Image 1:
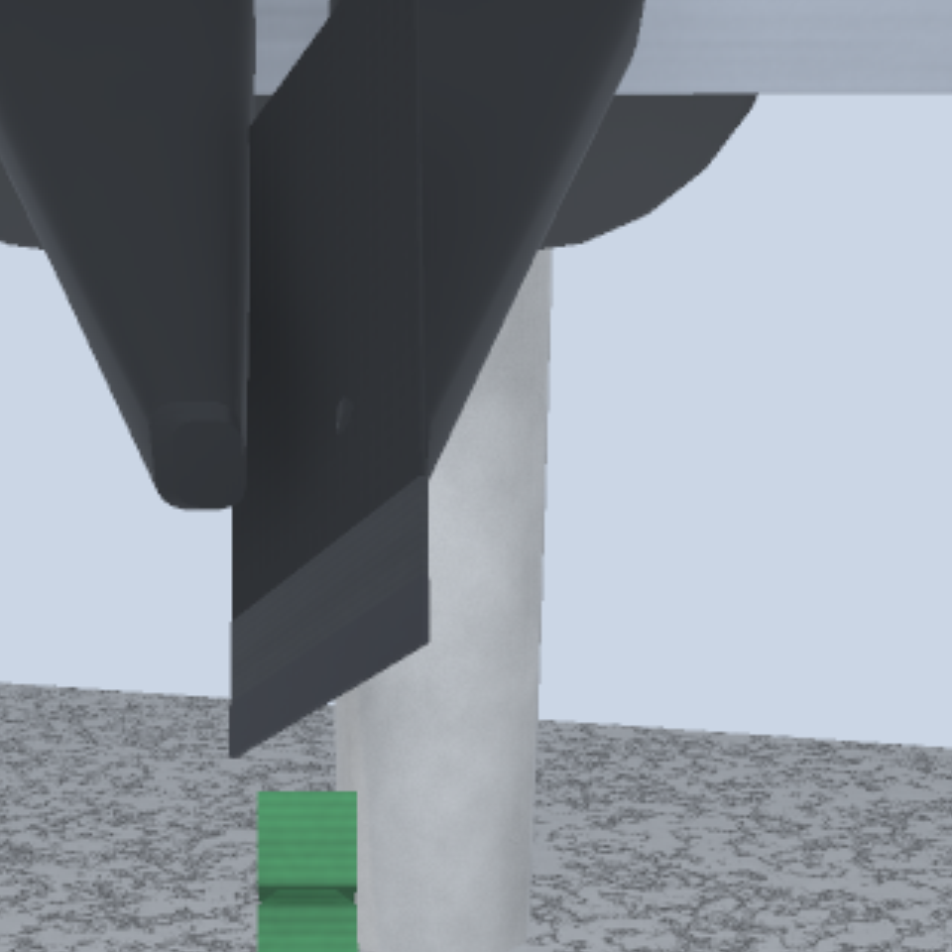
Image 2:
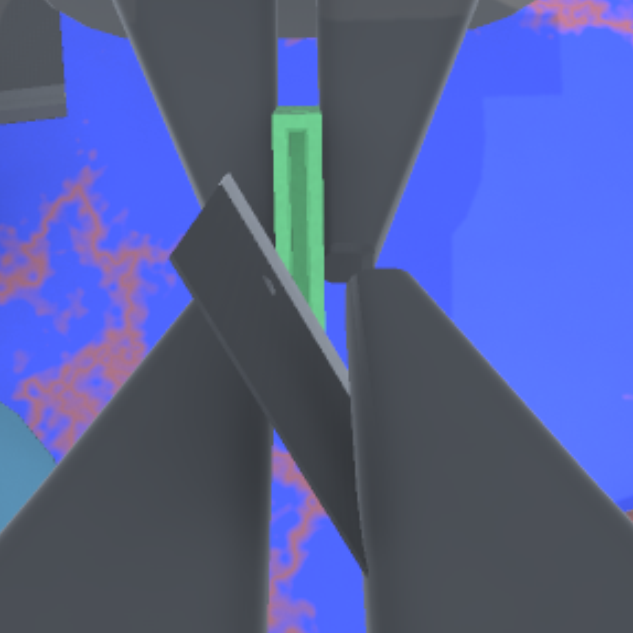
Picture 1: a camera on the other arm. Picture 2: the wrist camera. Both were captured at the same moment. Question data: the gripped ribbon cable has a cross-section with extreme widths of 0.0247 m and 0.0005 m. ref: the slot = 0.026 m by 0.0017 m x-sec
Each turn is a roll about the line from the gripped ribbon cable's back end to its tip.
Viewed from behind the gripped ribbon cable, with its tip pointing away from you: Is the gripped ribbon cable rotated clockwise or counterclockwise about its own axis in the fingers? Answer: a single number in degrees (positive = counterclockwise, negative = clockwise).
+29.2
